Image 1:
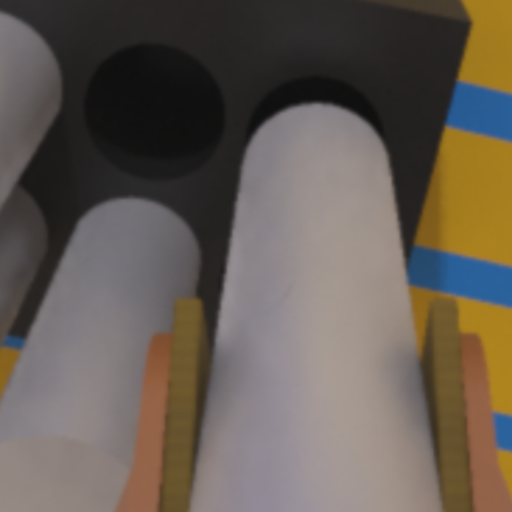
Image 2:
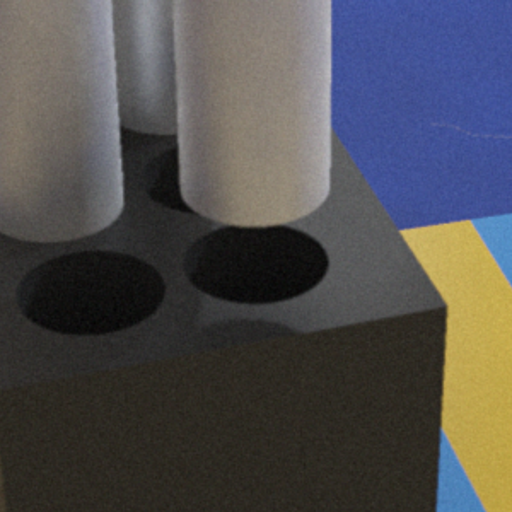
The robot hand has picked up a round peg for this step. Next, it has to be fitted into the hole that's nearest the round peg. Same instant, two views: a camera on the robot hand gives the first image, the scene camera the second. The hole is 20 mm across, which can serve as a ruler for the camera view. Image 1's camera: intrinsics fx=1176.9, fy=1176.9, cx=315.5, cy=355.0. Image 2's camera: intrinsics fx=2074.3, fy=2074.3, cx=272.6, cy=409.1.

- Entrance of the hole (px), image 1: [315, 144]
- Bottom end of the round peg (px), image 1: [316, 175]
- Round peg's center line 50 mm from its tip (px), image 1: [316, 359]
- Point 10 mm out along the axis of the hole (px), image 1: [315, 169]
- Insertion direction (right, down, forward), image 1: [0.00, -0.49, 0.87]
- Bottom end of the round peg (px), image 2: [255, 185]
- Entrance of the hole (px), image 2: [256, 262]
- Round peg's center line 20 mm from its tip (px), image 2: [252, 51]
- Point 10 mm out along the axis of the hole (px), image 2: [255, 200]
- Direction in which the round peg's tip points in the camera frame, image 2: [0.01, 0.79, 0.61]
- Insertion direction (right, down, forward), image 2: [0.01, 0.79, 0.62]
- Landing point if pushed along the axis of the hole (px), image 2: [256, 262]
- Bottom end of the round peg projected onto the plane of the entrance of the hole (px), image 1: [315, 145]
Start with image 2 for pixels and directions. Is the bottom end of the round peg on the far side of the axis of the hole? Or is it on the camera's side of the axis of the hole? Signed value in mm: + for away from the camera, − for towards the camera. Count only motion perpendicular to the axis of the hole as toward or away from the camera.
0
